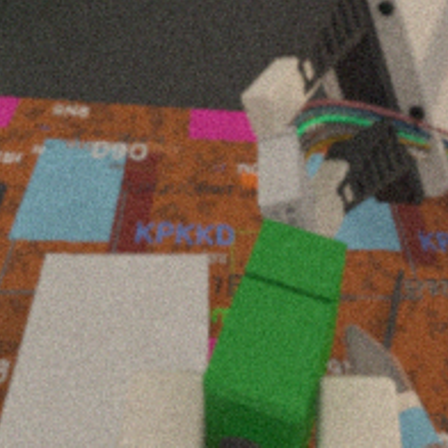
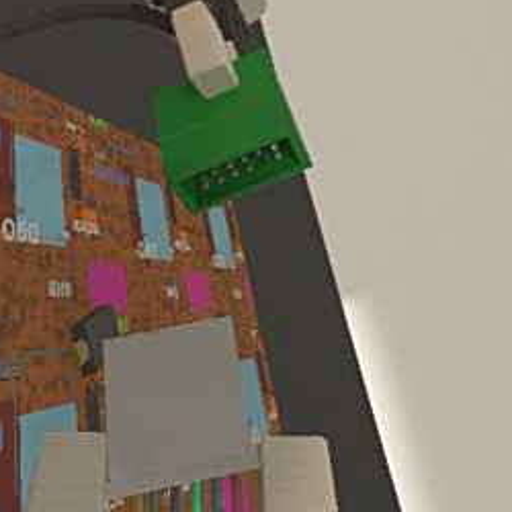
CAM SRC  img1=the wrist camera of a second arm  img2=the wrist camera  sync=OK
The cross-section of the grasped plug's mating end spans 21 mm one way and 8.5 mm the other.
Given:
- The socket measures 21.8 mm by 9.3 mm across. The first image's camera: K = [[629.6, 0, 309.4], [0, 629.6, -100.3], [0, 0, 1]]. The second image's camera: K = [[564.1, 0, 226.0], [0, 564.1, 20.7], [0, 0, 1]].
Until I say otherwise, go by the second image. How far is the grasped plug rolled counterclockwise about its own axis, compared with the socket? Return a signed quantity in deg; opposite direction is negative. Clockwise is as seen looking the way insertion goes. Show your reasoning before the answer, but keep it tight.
Across its leading end, its midline runs from (108, 341) to (231, 318)
Matched to the socket, that would run from (113, 342) to (228, 316)
So it's rolled about 16° clockwise
Answer: -16
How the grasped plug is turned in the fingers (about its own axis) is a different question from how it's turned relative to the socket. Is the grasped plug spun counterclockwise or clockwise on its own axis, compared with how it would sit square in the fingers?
Counterclockwise
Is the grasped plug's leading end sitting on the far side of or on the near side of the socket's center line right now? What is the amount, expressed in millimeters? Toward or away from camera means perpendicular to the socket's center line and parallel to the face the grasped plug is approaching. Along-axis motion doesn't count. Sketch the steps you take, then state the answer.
The second image: leading end at (170, 329), socket at (241, 173)
The first image: leading end at (290, 239), socket at (301, 279)
Let g be the gap along the axis, d the offset away from the second image's camera, and s the offset to the right in the second image
s ≈ -17.2 mm
In the second image it looks 21.5 mm out along the axis: 0.78 g + 0.62 d + 0.06 s = 21.5
In the first image it looks -4.4 mm across the axis (right is positive): -0.92 d - 0.4 s = -4.4
Solving: g = 19.1 mm, d = 12.3 mm
Answer: 12.3 mm to the far side
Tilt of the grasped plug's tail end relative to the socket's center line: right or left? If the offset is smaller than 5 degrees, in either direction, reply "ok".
ok
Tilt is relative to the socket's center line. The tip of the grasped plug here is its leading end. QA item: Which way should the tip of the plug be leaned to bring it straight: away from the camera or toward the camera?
The tip should be leaned 21° away from the camera.
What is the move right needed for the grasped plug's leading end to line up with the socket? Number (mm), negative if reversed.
17.2
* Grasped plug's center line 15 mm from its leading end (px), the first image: (287, 183)
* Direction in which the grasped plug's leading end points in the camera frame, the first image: [0.08, 0.34, -0.94]
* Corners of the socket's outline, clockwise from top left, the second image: (178, 181), (287, 136), (301, 165), (197, 208)
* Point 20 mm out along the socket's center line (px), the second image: (267, 272)
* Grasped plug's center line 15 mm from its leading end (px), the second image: (181, 438)
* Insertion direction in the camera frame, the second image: [-0.18, -0.57, 0.80]
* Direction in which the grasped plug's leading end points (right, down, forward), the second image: [-0.17, -0.83, 0.54]
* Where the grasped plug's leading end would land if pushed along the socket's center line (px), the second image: (160, 231)
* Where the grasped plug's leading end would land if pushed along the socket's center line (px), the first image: (258, 334)
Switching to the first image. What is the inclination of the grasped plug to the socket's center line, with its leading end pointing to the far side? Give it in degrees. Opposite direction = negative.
-11
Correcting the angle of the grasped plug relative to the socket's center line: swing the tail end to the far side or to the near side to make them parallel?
Near side
